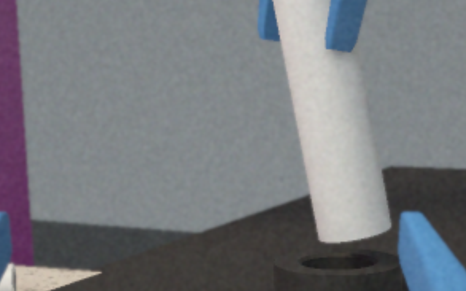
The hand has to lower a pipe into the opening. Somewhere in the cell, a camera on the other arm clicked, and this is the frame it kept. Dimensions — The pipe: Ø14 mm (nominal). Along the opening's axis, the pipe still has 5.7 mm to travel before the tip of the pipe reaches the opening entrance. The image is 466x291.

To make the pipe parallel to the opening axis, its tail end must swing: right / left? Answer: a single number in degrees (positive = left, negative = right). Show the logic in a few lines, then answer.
Bottom at (355, 232)
30 mm back along its center line: (326, 77)
If it were straight, that would be at (355, 73)
The difference has a component of 29.1 px left
At about 5.4 px/mm, that's 29.1 / 5.4 = 5.4 mm
Its tail end leans asin(5.4 / 30) = 10° that way, so its bottom points right
Final answer: -10
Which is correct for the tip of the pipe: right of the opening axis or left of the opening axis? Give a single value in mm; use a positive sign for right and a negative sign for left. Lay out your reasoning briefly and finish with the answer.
Bottom at (355, 232), opening at (337, 261)
Gap along the axis ≈ 5.7 mm
Pushed straight in, it lands at (355, 261)
Its miss has a component of 17.4 px right
Scale that way ≈ 5.2 px/mm
Offset = 17.4 / 5.2 = 3.3 mm
Final answer: 3.3
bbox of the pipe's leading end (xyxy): [319, 222, 391, 242]
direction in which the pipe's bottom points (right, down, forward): [0.20, 0.96, 0.21]
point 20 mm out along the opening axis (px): (337, 158)
